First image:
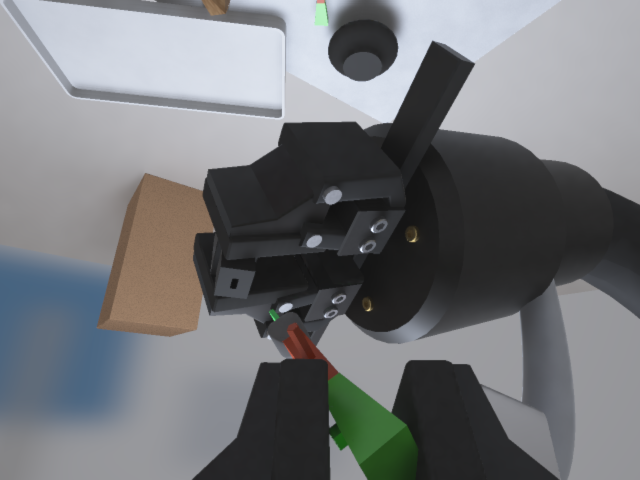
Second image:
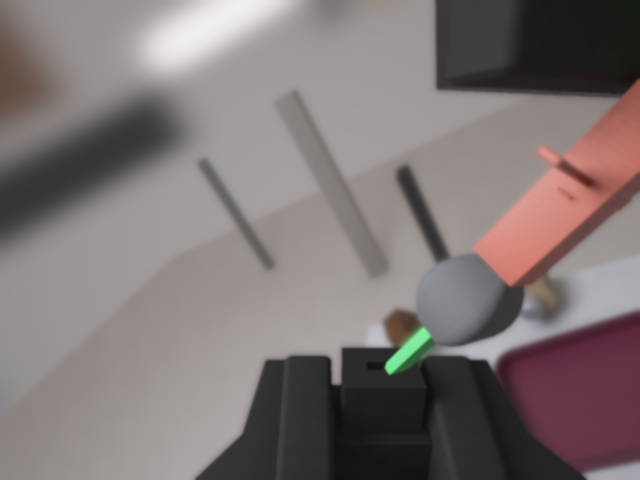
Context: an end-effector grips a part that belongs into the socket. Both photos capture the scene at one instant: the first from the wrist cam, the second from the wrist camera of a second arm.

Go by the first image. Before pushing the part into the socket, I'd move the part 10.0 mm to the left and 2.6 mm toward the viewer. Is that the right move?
No. Swing the part's rear end 15.2° to the left and 29.1° away from the viewer, pivoting on its leading end. Twist it 36.4° clockwise, as seen from its rear end. Then make that move, and slide it straight in.

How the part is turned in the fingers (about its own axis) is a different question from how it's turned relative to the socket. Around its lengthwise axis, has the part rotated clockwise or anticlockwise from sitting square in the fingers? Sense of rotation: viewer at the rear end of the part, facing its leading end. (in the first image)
anticlockwise

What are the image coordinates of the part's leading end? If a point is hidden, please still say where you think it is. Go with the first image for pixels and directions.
(272, 314)

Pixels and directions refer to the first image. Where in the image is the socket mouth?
(234, 283)

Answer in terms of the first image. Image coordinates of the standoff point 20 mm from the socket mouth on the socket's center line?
(231, 349)

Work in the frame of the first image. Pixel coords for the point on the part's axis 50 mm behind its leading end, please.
(379, 447)

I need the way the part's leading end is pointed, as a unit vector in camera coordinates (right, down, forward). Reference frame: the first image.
[-0.42, -0.22, 0.88]

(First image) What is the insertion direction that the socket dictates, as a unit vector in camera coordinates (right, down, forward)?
[-0.12, -0.67, 0.73]

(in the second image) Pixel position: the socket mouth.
(380, 366)

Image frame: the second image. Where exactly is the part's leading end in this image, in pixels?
(394, 369)

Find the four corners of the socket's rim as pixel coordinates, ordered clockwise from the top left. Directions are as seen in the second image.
(366, 362), (393, 362), (395, 370), (367, 370)

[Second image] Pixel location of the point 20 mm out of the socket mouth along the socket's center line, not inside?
(390, 241)

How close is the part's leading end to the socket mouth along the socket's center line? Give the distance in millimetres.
8.3 mm

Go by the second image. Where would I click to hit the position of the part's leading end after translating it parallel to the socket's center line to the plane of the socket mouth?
(389, 422)

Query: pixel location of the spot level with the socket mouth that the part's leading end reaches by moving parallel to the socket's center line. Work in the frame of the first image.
(271, 289)

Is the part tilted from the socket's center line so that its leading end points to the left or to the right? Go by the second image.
left

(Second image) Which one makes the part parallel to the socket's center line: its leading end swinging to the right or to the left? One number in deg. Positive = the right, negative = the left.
32.3
